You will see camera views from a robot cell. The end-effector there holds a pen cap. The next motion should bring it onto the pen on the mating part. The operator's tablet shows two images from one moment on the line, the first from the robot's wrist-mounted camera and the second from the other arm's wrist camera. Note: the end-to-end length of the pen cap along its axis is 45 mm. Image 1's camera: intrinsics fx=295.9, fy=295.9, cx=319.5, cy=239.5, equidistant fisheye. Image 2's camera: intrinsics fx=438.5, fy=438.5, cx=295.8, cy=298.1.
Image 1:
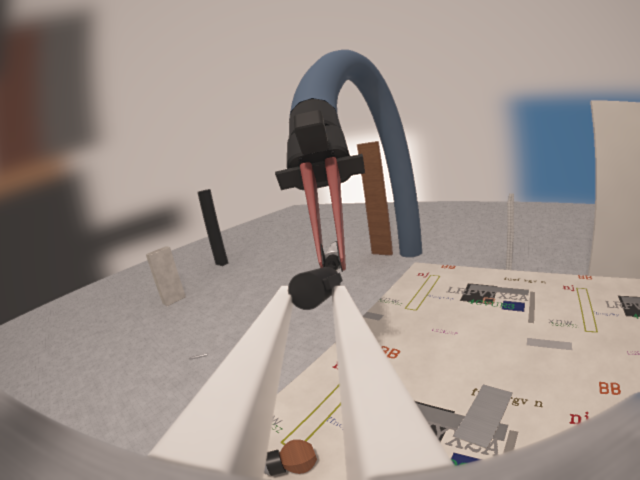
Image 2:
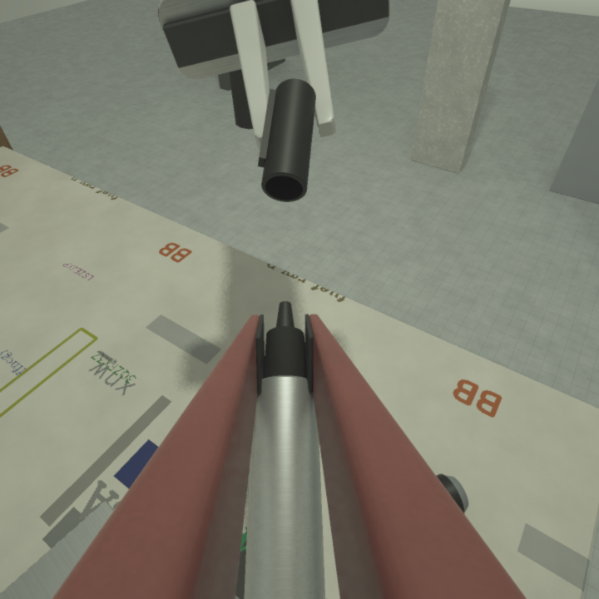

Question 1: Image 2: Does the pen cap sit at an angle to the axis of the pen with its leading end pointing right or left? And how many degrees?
6° left
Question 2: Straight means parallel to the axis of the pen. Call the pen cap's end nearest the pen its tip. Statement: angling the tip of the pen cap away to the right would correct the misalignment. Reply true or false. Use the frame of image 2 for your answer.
true
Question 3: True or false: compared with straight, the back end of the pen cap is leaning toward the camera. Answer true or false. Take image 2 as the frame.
true
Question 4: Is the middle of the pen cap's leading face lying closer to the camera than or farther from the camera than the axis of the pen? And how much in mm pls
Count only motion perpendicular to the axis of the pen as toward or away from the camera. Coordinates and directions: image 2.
0.1 mm closer
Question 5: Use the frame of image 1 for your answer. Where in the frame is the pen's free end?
(331, 266)
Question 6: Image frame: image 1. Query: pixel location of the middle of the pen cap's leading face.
(326, 281)
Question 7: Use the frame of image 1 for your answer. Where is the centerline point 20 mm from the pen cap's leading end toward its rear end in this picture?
(319, 284)
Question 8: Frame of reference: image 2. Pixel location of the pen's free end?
(285, 304)
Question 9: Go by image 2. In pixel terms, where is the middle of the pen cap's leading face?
(284, 188)
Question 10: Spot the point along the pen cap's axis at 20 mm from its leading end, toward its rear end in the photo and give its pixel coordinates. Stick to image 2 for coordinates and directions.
(289, 145)
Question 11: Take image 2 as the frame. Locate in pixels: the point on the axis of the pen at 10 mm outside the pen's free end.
(285, 276)
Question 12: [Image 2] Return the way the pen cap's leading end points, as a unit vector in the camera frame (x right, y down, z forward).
[-0.09, 0.91, -0.41]
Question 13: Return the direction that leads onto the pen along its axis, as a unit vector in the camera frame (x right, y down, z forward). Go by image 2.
[0.01, 0.85, -0.53]
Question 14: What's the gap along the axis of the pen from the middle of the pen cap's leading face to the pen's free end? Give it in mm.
47.9 mm
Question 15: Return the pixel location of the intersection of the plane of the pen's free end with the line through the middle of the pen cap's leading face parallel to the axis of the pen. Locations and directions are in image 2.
(283, 304)
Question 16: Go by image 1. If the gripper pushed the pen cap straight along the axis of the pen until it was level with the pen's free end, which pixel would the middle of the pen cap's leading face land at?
(331, 266)
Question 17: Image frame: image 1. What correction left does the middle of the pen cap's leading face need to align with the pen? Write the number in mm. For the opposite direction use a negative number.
0.5
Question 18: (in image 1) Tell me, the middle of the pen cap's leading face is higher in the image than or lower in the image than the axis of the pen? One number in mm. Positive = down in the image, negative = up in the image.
-0.2
